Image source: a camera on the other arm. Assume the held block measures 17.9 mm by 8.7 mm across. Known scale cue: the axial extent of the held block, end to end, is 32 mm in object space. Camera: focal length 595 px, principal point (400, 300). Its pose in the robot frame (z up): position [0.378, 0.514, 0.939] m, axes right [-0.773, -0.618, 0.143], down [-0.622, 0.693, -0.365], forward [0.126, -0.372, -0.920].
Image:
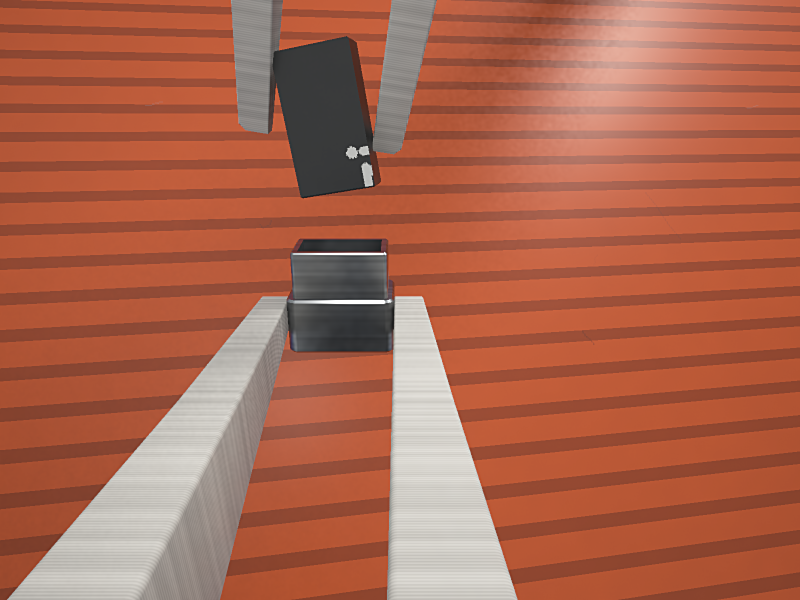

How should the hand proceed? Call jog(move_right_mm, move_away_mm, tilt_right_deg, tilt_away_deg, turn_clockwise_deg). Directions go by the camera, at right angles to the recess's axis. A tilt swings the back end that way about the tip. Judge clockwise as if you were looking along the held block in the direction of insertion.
jog(-0.7, -7.9, 9, -6, -7)

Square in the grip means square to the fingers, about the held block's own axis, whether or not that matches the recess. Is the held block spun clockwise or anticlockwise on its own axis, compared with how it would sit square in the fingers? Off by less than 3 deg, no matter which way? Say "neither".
Clockwise

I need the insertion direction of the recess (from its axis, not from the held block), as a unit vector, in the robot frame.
[-0.53, 0.51, -0.68]

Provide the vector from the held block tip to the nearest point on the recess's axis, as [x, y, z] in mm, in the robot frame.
[-2.8, 4.7, 5.8]

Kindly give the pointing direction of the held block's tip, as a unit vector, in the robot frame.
[-0.69, 0.45, -0.57]

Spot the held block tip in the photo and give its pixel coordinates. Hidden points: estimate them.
(342, 190)

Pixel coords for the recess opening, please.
(340, 245)

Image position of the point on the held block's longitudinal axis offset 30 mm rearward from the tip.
(315, 56)

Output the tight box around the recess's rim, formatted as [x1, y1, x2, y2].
[296, 239, 381, 251]

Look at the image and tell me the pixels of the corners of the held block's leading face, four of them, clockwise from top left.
(301, 198), (311, 194), (381, 182), (375, 186)

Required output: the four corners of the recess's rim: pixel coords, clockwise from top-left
(303, 239), (381, 239), (380, 251), (296, 251)

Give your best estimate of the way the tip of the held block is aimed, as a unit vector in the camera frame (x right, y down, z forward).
[0.17, 0.95, 0.27]

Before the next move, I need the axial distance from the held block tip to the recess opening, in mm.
11.2 mm

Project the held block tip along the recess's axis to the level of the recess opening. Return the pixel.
(343, 236)

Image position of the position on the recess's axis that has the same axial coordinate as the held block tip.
(339, 197)
